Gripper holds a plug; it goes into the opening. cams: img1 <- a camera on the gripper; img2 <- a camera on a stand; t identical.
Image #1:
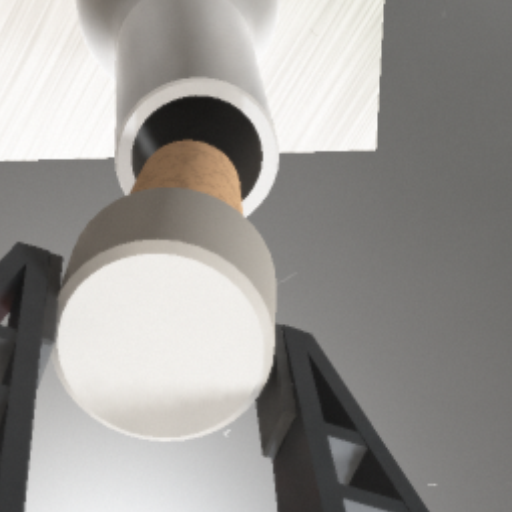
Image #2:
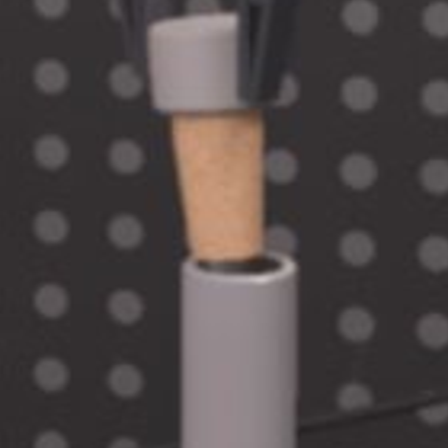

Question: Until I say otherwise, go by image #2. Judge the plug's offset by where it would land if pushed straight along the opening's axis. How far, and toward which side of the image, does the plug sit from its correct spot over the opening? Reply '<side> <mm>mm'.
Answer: left 2.3mm
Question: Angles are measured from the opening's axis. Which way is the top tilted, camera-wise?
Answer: Away from the camera.
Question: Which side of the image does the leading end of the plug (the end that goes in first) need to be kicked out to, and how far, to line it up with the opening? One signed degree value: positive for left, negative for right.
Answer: 5°
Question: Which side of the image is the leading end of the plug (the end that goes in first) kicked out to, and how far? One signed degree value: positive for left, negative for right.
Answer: -5°
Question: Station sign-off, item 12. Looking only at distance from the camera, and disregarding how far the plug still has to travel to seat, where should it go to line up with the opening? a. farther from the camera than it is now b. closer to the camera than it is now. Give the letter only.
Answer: a
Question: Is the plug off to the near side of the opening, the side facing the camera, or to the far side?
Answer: near
